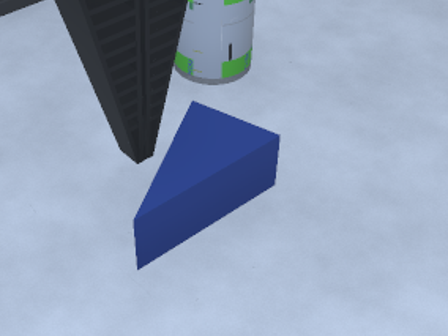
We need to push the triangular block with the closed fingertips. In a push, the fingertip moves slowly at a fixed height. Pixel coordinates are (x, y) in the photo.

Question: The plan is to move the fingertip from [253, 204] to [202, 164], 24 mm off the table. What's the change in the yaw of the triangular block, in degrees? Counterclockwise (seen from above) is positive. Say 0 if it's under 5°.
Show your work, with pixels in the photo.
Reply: In the photo, it goes mostly left.
The center of mass is at [204, 174]. Projected to the push's height, it's at [204, 166].
The push's line passes through the center of mass.
Pushing left, through the center of mass, slides it with almost no turn.
Answer: 0
